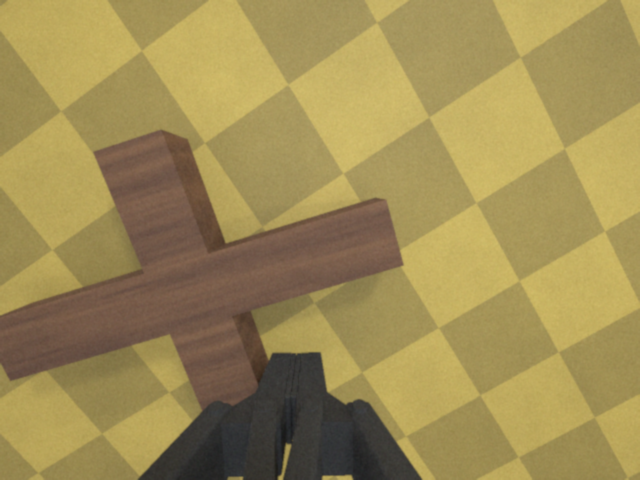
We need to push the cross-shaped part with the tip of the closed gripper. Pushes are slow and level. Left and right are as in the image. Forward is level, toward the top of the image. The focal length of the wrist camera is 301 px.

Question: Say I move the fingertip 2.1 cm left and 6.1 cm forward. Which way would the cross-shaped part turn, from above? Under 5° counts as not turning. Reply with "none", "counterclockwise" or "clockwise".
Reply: counterclockwise
